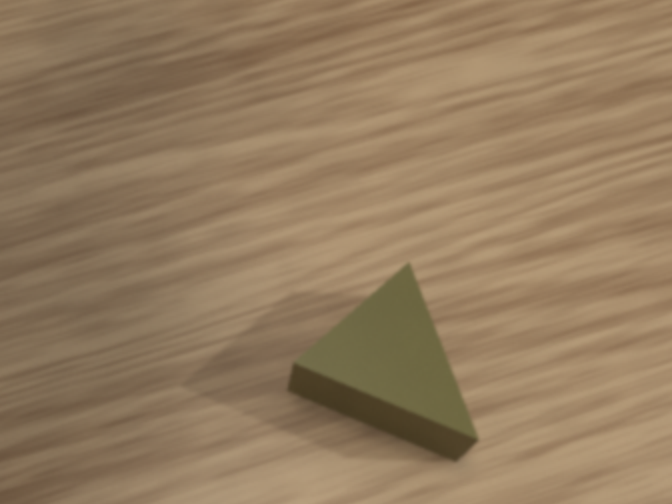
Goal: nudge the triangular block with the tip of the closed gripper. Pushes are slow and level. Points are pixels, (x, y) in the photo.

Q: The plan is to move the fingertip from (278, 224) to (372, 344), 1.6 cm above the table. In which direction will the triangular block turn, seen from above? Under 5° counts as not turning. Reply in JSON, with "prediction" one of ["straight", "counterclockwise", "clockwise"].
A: {"prediction": "straight"}
